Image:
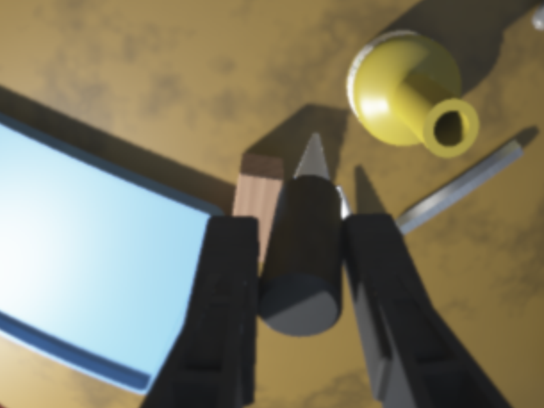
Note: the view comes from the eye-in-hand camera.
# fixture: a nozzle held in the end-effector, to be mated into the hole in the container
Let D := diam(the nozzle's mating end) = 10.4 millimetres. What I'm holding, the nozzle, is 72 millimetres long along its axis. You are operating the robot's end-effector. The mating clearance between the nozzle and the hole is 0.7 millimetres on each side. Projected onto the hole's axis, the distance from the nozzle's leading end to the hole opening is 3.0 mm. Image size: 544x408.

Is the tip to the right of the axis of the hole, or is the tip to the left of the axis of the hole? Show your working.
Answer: Tip at (315,136), hole at (451,128)
Gap along the axis ≈ 3.0 mm
Pushed straight in, it lands at (314,133)
Its miss has a component of 136.9 px left
Scale that way ≈ 3.24 px/mm
Offset = 136.9 / 3.24 = 42.3 mm
=> left

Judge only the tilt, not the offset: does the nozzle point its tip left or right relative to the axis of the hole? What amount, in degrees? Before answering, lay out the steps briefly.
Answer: Tip at (315,136)
50 mm back along its center line: (306,236)
If it were straight, that would be at (338,219)
The difference has a component of 31.1 px left
At about 5.13 px/mm, that's 31.1 / 5.13 = 6.1 mm
Its tail end leans asin(6.1 / 50) = 7° that way, so its tip points right
=> 7° right

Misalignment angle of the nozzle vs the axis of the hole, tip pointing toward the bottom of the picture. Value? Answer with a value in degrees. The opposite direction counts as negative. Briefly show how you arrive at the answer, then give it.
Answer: Tip at (315,136)
50 mm back along its center line: (306,236)
If it were straight, that would be at (338,219)
The difference has a component of 18.0 px toward the bottom of the picture
At about 4.47 px/mm, that's 18.0 / 4.47 = 4.0 mm
Its tail end leans asin(4.0 / 50) = 5° that way, so its tip points toward the top of the picture
=> -5

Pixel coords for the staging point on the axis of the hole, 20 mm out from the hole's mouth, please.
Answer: (476,151)

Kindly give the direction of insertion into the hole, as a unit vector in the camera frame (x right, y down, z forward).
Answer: [0.02, -0.25, 0.97]

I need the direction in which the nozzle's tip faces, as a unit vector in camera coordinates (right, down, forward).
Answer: [0.14, -0.33, 0.94]

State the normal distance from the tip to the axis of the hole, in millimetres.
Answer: 42.2
